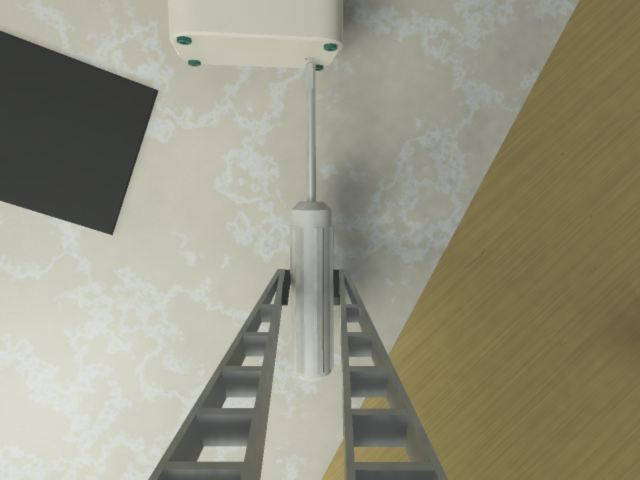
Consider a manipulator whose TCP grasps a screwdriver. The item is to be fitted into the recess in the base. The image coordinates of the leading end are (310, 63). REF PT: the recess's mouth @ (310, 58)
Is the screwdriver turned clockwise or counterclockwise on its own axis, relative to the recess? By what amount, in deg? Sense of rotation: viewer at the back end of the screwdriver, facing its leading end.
Unclear from this view: probably between 13.0 degrees clockwise and 35.0 degrees counterclockwise. I'd look again from closer, or from another side.

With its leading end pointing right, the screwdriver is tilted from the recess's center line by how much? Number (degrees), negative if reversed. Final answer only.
0.0

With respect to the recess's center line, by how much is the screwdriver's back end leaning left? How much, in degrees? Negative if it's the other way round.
0.0
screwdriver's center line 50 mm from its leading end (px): (311, 188)
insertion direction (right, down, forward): [0.00, -0.99, -0.13]
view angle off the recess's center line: 75.7 degrees
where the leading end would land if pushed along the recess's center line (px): (310, 58)
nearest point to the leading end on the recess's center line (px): (310, 63)
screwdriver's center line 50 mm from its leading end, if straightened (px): (311, 188)
